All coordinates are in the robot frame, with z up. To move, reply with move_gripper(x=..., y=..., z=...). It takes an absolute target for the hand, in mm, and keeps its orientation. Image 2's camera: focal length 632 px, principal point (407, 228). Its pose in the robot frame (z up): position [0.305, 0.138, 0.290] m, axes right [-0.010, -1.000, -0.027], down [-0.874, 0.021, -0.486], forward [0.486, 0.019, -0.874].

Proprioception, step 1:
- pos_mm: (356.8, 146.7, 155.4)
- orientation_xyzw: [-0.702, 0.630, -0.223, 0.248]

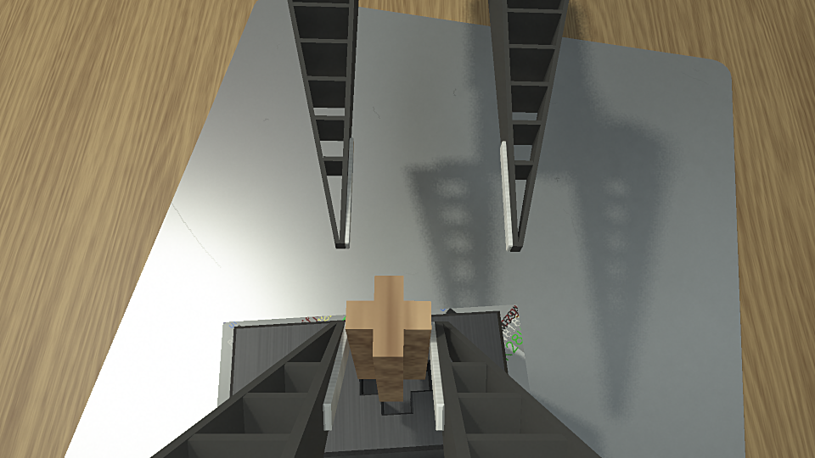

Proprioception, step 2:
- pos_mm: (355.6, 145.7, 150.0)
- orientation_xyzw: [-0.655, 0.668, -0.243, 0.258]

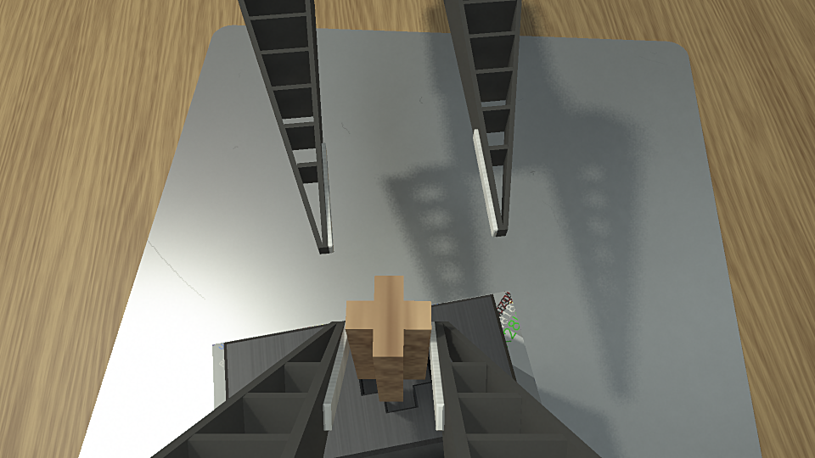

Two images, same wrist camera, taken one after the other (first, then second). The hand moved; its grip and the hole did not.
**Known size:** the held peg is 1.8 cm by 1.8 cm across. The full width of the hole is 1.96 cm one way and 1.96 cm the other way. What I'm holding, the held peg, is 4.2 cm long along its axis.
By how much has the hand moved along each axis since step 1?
(-1.2, -1.0, -5.4)
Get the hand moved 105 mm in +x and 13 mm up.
move_gripper(x=460.6, y=145.7, z=163.0)
